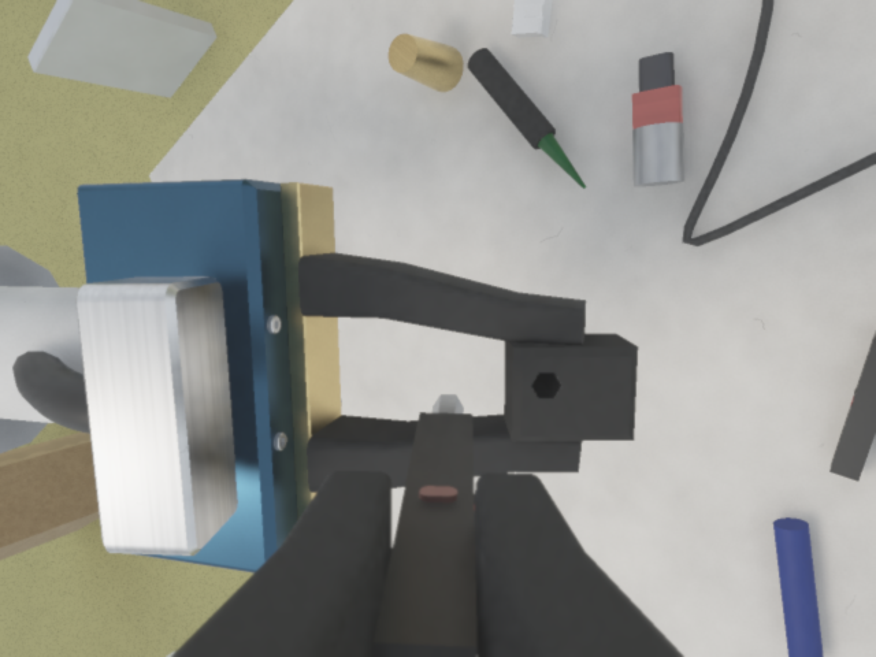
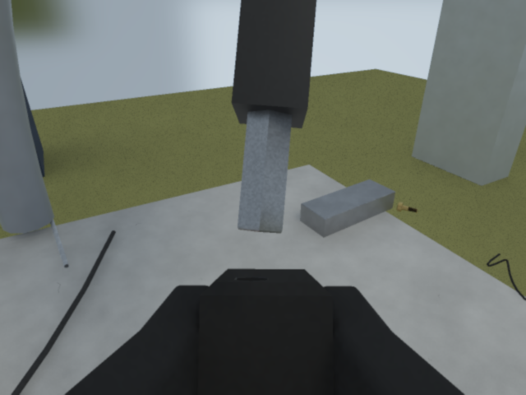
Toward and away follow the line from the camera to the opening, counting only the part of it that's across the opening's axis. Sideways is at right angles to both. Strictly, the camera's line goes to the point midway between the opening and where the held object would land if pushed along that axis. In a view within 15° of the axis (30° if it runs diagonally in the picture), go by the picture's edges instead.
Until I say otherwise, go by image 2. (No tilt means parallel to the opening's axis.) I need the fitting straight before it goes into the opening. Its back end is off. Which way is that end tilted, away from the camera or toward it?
Toward the camera.

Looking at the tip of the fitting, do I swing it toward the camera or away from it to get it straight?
Toward

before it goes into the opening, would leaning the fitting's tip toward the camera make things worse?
no

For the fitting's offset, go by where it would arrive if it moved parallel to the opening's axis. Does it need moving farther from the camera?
Yes.

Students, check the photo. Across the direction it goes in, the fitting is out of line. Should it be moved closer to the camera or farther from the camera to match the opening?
Farther

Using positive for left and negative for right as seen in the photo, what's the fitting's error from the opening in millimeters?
-1.4 mm

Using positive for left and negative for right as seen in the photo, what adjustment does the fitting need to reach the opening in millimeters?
+1.4 mm

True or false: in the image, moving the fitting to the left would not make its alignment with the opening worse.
True

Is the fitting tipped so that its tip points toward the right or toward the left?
Its tip points toward the left.

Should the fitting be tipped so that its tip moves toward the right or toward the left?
Its tip should move toward the right.

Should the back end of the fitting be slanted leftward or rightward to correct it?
It should be slanted leftward.
